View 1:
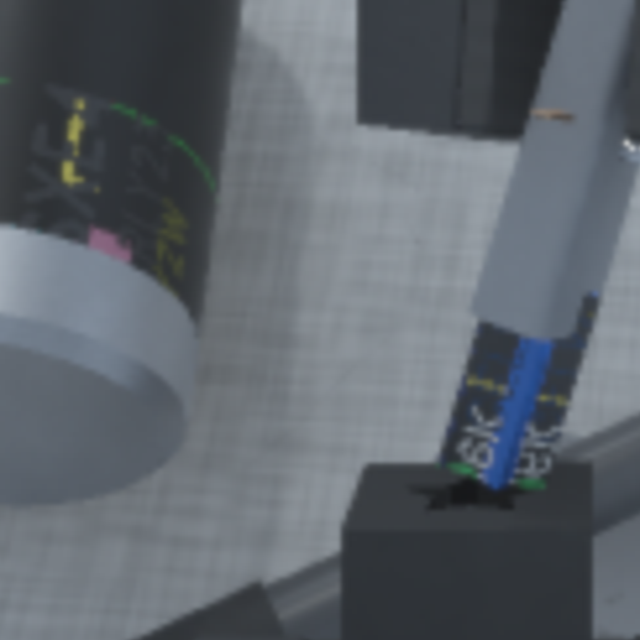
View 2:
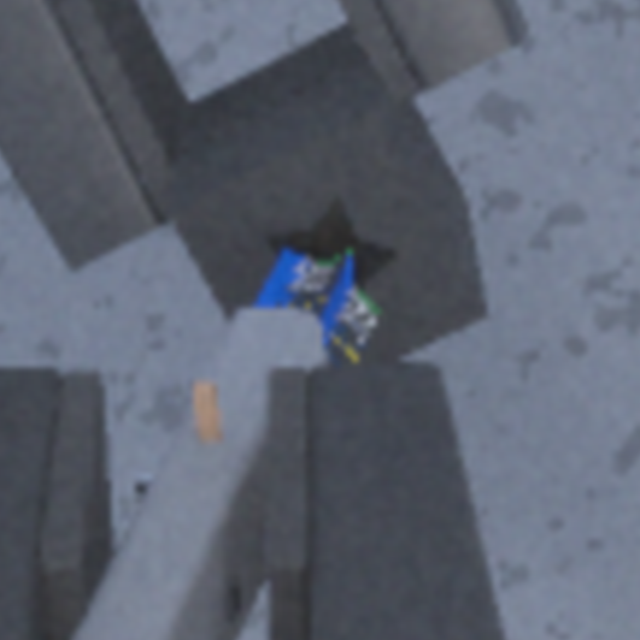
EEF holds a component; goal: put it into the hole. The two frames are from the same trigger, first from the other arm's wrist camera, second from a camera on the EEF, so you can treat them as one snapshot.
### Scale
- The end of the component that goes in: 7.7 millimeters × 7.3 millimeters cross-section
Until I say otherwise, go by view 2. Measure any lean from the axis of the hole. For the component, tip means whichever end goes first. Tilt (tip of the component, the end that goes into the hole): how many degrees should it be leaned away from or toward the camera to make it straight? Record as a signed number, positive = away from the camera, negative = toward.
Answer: 8°
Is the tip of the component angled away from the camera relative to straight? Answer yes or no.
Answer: no
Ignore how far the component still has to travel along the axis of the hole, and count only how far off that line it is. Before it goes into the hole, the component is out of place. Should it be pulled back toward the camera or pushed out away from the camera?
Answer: Pulled back
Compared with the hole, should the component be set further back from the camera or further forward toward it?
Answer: Further forward
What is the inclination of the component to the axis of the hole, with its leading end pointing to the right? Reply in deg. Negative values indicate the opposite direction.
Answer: 15
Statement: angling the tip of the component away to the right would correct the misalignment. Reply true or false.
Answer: false
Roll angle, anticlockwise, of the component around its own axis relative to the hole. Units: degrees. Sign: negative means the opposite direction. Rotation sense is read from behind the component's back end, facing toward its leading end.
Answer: -23
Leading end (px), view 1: (487,471)
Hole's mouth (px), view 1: (472,493)
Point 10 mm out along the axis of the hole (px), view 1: (470,349)
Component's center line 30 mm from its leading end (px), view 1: (612,52)
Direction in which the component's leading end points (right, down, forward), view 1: [-0.28, 0.95, 0.10]
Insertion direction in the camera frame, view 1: [0.01, 0.99, 0.11]
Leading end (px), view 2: (323,292)
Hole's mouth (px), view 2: (328,265)
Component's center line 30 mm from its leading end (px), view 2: (197,554)
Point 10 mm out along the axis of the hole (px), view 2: (330,324)
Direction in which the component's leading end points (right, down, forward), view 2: [0.29, -0.32, 0.90]
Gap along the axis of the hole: 1.3 mm
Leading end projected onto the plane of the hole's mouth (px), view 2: (323,285)
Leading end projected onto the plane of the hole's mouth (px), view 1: (487,489)
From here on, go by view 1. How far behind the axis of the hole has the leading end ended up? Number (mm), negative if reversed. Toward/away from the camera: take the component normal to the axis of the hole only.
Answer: 1.0
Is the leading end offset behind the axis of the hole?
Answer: Yes
